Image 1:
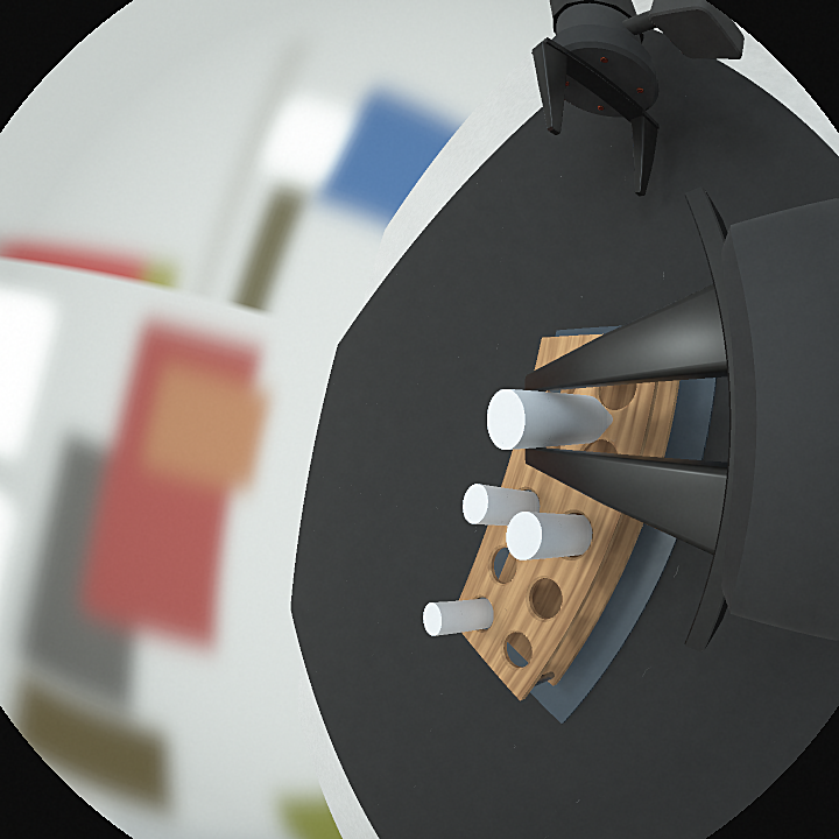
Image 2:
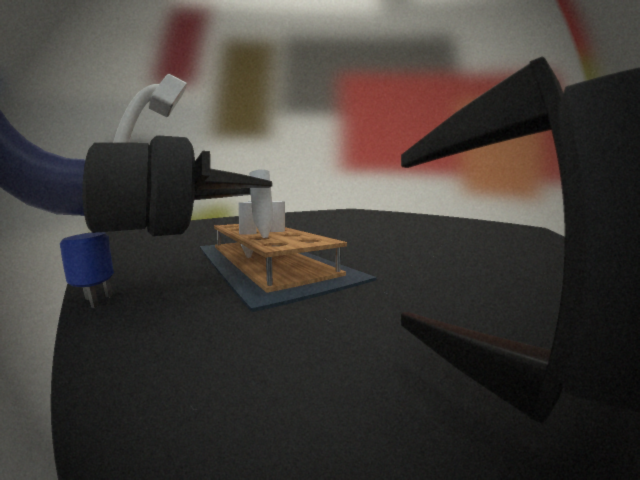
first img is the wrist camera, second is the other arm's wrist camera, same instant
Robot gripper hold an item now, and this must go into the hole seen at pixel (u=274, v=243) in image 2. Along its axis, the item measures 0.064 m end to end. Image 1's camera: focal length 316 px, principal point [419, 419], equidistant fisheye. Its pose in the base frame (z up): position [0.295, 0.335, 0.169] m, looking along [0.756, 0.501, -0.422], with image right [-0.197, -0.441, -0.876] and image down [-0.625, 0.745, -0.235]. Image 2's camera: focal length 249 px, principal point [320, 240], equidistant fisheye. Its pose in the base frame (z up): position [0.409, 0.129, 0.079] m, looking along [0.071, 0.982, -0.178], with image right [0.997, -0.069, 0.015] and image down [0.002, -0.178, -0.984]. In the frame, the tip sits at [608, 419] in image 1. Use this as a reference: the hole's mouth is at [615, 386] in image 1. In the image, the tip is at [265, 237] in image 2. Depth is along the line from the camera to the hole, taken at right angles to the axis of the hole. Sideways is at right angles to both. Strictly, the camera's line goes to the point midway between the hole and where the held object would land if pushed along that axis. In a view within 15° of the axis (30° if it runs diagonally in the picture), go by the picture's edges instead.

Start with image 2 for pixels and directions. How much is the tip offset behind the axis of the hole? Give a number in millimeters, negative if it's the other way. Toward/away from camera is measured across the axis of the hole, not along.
14
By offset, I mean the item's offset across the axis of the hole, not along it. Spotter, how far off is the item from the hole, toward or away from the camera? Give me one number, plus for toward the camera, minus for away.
-14 mm
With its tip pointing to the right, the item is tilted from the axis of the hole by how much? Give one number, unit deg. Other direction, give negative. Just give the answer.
5
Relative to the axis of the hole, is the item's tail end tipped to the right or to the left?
left
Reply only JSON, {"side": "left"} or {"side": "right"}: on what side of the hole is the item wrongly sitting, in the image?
{"side": "left"}
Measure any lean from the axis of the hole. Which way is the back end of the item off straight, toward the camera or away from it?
Away from the camera, by 13°.
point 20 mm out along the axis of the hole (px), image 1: [594, 372]
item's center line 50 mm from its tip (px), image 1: [534, 419]
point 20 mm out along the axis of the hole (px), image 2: [274, 221]
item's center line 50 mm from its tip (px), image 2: [260, 186]
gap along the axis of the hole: 3 mm
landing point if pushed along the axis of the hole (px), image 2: [265, 240]
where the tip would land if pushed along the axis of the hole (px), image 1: [611, 420]
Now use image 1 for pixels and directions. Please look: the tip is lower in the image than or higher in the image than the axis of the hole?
lower
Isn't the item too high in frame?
No
